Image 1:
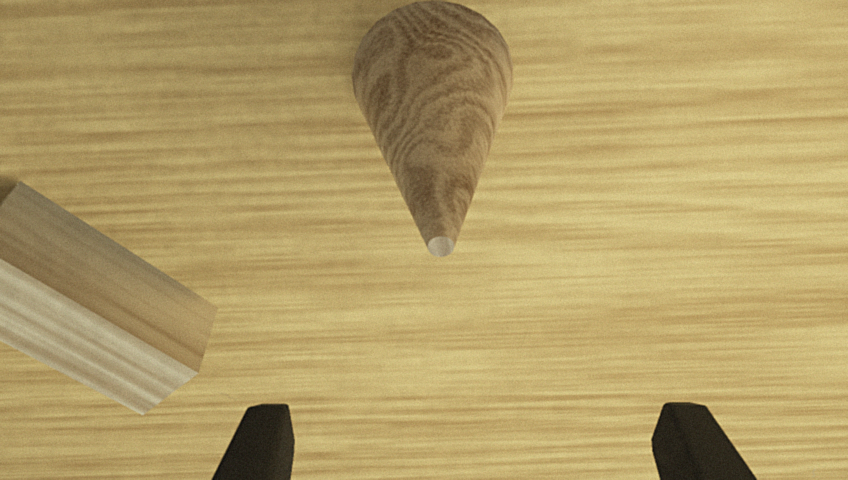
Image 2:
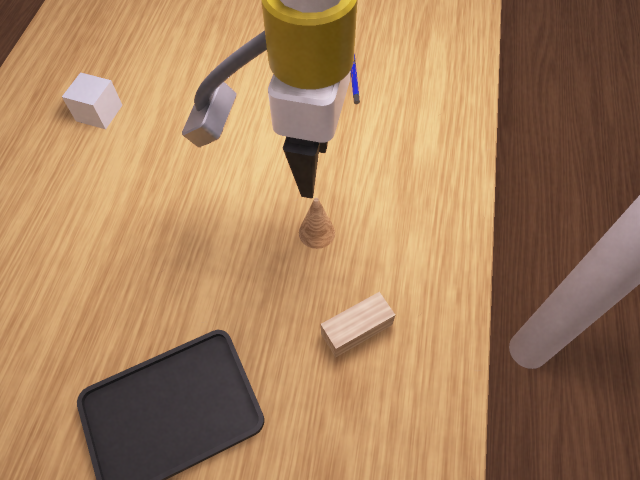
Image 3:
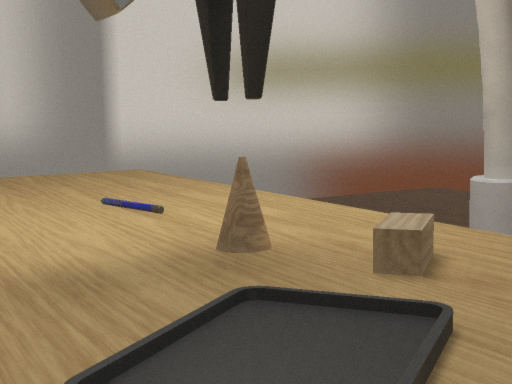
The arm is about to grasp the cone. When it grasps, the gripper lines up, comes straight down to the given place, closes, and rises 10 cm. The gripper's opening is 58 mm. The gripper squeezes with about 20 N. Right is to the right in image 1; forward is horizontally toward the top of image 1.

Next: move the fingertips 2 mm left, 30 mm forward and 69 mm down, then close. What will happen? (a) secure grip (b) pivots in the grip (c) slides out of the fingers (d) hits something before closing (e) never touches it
e

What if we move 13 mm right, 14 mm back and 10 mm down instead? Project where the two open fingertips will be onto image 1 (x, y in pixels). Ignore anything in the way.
(380, 422) and (697, 421)
